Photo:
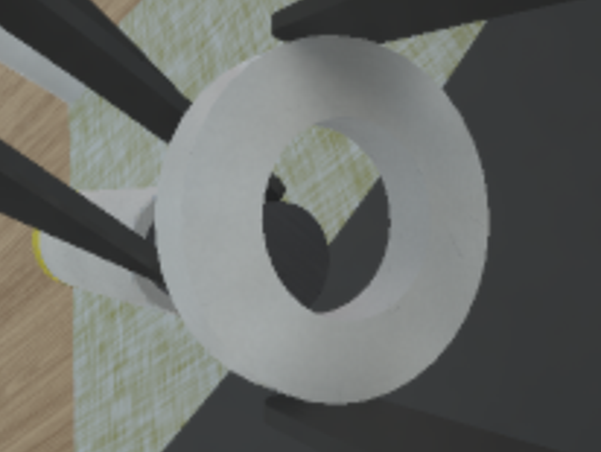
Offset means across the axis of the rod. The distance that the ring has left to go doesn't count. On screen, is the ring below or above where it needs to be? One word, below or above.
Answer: above
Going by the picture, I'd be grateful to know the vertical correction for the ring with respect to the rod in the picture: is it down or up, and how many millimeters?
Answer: Down, 6.5 mm
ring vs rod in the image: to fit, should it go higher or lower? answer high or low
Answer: low
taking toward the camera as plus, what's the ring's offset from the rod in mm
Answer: +13.8 mm
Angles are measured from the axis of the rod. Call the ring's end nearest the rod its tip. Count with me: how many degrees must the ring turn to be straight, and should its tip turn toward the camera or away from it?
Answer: 4 degrees, toward the camera.
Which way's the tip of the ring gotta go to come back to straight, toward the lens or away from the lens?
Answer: Toward
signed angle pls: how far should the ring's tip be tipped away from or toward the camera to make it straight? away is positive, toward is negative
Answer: -4°
